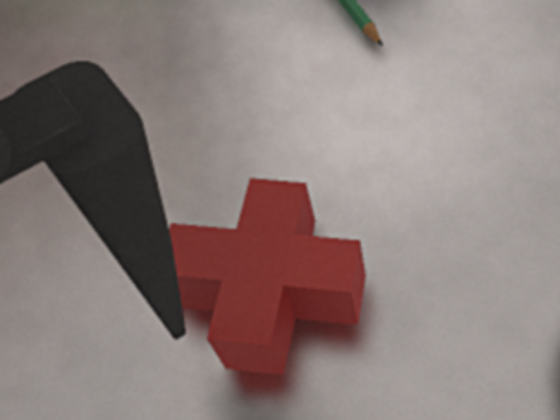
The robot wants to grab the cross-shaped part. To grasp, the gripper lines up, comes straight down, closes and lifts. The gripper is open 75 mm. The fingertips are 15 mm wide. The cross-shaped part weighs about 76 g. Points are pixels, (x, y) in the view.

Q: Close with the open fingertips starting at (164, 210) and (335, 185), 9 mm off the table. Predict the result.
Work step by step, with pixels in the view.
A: Way in: clear.
The fingers overlap it by 19 mm from their tips.
They only catch its edge, so the first finger pushes it aside.
Answer: A finger catches its edge, and pushes it aside.
